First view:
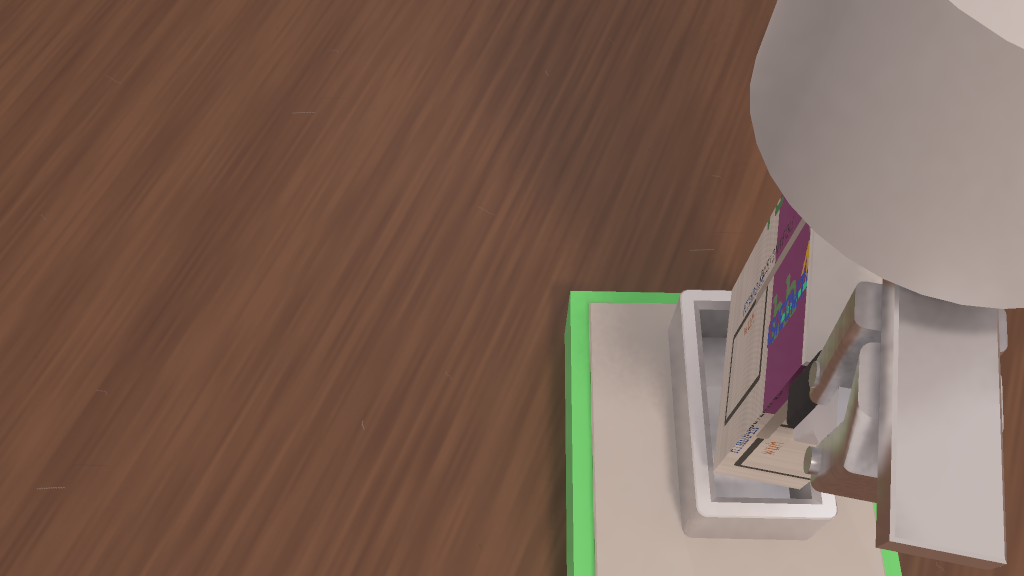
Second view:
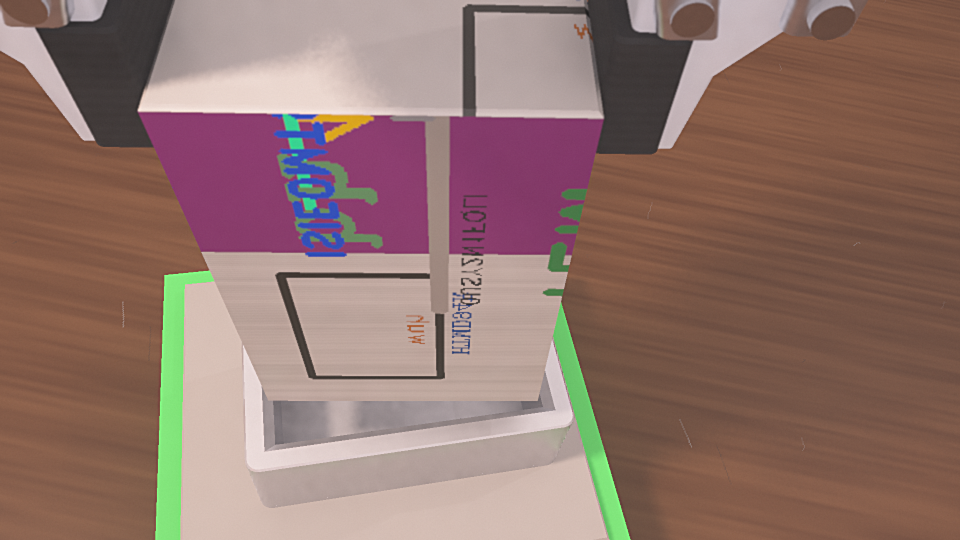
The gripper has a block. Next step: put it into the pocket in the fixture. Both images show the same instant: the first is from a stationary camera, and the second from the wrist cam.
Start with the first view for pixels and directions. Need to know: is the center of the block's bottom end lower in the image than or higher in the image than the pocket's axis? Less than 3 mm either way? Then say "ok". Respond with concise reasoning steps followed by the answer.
Lower end at (763, 385), pocket at (754, 396)
Gap along the axis ≈ 8.0 mm
Pushed straight in, it lands at (756, 396)
Its miss has a component of 0.1 px down in the image
Scale that way ≈ 3.31 px/mm
Offset = 0.1 / 3.31 = 0.0 mm
Answer: ok
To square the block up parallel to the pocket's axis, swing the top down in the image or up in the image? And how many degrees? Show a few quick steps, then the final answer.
Lower end at (763, 385)
50 mm back along its center line: (819, 312)
If it were straight, that would be at (817, 300)
The difference has a component of 12.0 px down in the image
At about 3.94 px/mm, that's 12.0 / 3.94 = 3.0 mm
Its top leans asin(3.0 / 50) = 3° that way, so its lower end points up in the image
Answer: Up, 3 degrees
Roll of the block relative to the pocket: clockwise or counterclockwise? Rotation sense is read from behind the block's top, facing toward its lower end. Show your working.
Across its lower end, its midline runs from (724, 378) to (802, 393)
Matched to the pocket, that would run from (724, 384) to (802, 386)
So it's rolled about 10° clockwise
Answer: Clockwise
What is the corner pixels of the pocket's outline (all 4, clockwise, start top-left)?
(700, 306), (787, 308), (814, 497), (717, 494)
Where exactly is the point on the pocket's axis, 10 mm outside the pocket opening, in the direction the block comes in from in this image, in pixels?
(763, 382)
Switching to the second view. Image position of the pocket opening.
(405, 366)
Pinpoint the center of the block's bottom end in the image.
(406, 351)
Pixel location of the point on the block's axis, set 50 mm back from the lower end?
(392, 204)
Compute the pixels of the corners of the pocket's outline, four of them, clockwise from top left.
(268, 331), (518, 302), (544, 403), (274, 441)
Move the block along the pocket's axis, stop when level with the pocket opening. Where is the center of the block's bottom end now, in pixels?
(405, 369)
